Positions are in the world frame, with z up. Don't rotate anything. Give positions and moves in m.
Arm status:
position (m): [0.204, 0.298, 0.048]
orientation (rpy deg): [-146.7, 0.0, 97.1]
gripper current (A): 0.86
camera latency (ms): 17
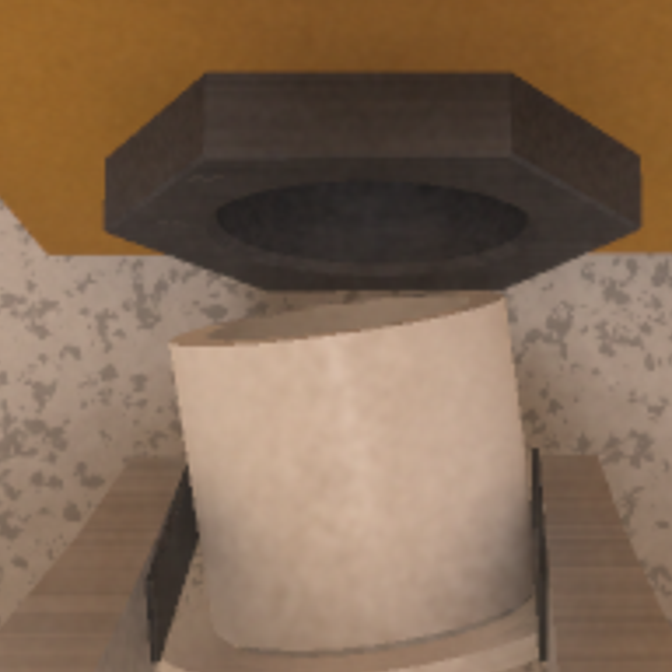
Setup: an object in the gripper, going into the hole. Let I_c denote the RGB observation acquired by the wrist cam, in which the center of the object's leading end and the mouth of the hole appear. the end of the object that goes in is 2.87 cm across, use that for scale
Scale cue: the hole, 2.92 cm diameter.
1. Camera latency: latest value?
17 ms
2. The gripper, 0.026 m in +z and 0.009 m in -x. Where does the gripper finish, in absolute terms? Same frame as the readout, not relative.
[0.195, 0.298, 0.074]
